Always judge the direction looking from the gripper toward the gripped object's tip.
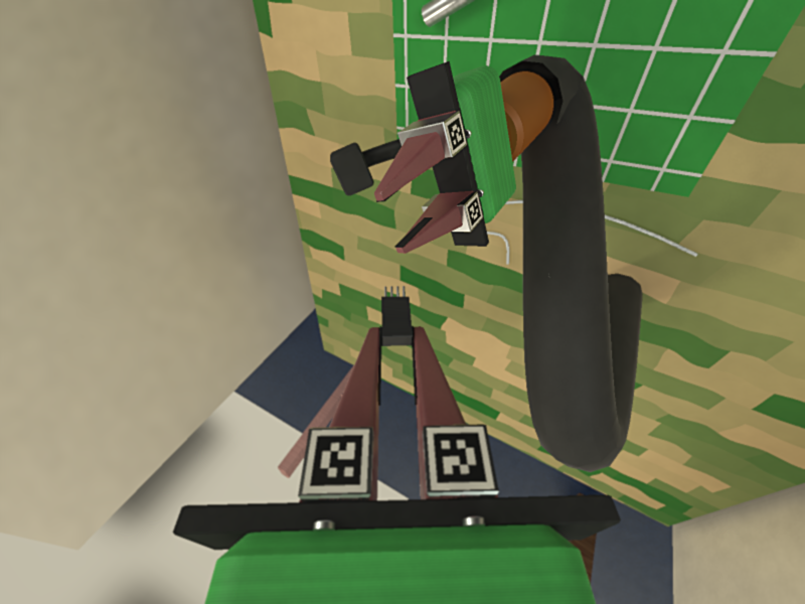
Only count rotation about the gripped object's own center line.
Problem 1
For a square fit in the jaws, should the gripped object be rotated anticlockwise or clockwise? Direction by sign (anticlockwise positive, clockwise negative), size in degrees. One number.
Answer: 2
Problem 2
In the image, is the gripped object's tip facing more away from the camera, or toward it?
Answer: Away
